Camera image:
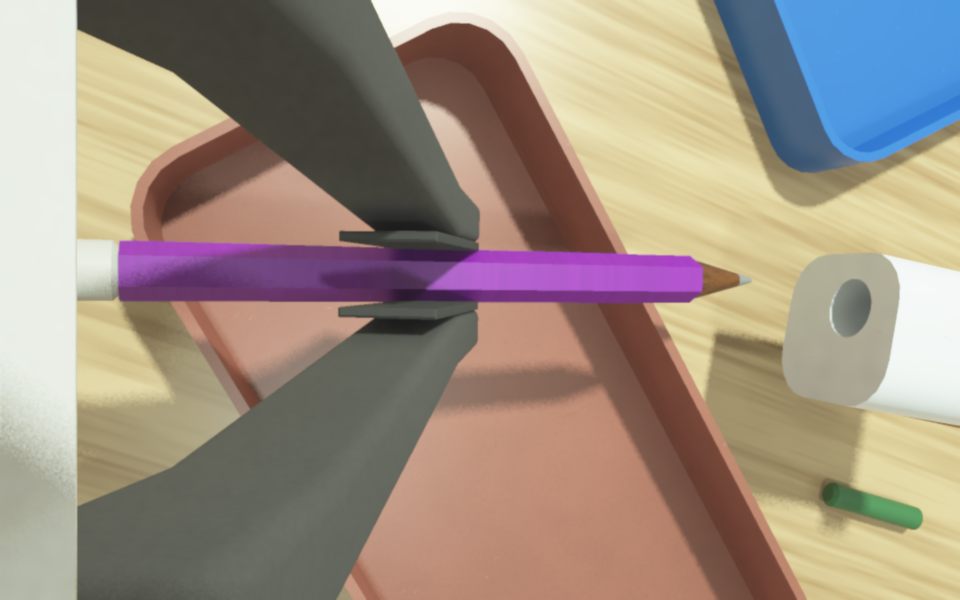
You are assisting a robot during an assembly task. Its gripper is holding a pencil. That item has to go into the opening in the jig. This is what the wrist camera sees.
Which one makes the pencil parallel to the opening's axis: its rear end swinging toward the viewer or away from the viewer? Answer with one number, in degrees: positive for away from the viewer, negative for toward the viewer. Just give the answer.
8
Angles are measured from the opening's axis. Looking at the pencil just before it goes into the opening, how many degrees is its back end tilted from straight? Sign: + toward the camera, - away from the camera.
+8°
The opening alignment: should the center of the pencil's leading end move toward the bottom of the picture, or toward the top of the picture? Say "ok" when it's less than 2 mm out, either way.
ok
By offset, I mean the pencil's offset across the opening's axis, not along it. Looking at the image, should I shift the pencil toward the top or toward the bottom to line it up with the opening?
Shift it toward the bottom of the image.
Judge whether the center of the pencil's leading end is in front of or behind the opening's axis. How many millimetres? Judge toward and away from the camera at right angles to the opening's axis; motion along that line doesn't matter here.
1.4 mm in front
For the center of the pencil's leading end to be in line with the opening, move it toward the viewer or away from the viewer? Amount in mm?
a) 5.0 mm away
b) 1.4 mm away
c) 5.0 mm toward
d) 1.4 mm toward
b
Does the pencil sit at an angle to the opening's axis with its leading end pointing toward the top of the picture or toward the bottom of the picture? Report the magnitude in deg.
9 degrees up
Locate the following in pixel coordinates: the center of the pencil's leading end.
(750, 280)
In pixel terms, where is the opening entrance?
(849, 308)
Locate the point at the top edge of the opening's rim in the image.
(857, 278)
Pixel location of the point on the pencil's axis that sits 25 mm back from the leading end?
(653, 278)
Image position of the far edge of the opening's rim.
(831, 304)
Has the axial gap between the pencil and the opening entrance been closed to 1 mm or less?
no
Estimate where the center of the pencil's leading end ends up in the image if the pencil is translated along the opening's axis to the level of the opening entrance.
(855, 302)
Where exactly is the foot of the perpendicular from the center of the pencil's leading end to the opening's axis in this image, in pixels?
(745, 286)
